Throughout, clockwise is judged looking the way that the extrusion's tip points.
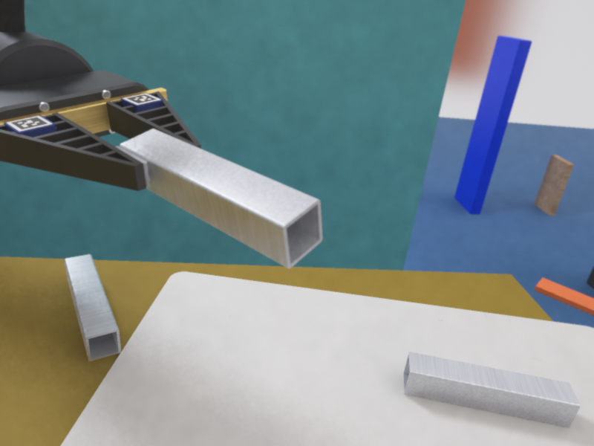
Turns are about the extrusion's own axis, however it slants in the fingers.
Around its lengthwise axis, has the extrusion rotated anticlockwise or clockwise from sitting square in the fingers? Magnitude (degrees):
Clockwise, 9.6°
